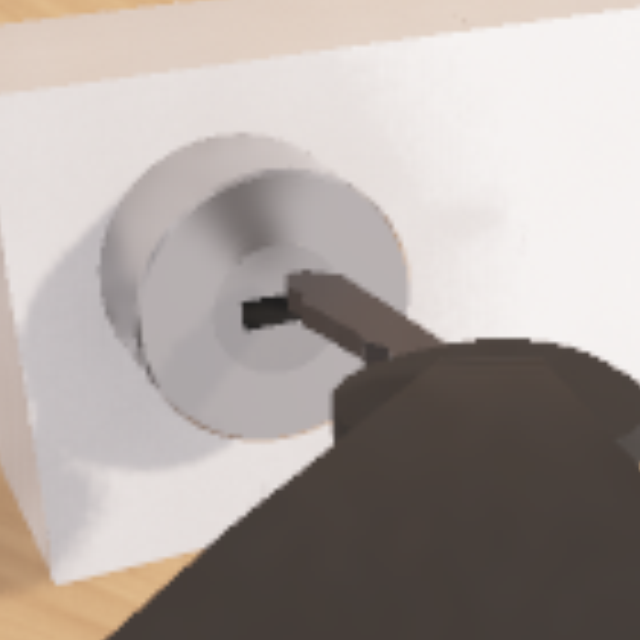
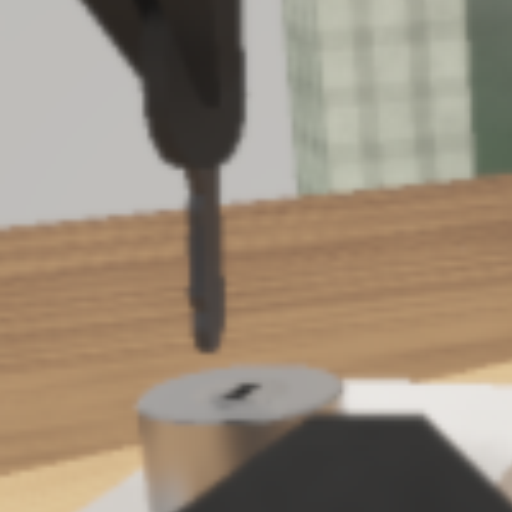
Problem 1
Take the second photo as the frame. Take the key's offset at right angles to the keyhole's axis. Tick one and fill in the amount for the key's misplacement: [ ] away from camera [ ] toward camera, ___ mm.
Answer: Away from camera, 1.9 mm
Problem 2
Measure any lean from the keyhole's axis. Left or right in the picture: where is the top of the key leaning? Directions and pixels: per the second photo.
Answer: Right
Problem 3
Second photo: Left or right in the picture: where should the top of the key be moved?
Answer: Left
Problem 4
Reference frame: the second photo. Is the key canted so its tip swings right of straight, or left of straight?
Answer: Left
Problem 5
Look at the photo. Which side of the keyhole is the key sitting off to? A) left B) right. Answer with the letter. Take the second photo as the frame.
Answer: A
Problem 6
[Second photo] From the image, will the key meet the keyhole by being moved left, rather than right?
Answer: No
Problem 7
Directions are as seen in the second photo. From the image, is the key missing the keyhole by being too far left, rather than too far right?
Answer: Yes
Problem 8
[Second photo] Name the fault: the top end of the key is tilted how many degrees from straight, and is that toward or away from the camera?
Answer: 5 degrees away from the camera
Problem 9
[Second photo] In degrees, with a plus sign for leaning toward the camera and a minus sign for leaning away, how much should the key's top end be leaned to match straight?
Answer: +5°
